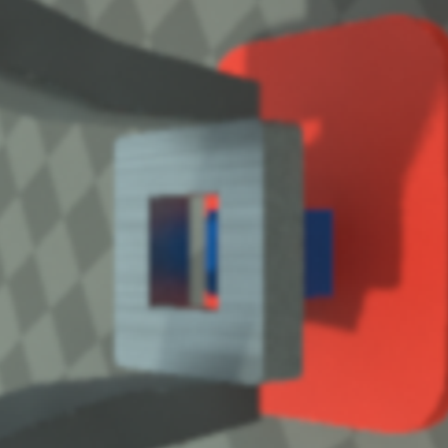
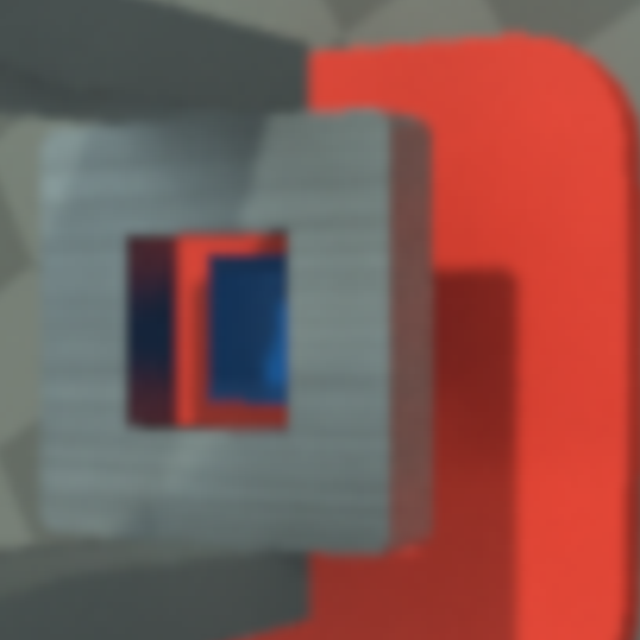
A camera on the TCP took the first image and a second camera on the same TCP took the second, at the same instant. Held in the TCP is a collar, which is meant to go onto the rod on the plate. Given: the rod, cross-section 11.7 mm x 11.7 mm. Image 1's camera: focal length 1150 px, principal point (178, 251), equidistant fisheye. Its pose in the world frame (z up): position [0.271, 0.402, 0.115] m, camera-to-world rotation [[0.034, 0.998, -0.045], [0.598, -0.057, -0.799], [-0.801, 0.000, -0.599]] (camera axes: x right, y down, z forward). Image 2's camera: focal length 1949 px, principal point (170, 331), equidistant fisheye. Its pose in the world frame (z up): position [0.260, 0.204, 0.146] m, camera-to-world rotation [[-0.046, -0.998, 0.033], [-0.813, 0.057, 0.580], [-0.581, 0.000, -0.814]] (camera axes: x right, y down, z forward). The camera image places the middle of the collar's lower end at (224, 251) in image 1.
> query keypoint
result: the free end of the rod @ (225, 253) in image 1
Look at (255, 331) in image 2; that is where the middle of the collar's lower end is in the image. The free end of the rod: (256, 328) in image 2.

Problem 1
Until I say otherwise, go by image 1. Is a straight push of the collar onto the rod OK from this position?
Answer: Yes. It's lined up and straight, so guide it straight on.
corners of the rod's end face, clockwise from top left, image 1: (205, 221), (246, 220), (246, 286), (205, 285)
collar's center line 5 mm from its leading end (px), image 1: (194, 251)
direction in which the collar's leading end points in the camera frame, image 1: [0.80, 0.00, 0.60]
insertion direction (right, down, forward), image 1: [0.80, 0.00, 0.60]
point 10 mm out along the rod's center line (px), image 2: (182, 328)
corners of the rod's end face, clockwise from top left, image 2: (211, 273), (303, 272), (303, 384), (211, 383)
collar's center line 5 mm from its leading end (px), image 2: (219, 331)
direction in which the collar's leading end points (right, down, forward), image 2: [0.58, 0.00, 0.82]
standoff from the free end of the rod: 0.2 mm
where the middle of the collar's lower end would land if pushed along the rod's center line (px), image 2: (256, 331)
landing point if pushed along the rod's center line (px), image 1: (225, 251)
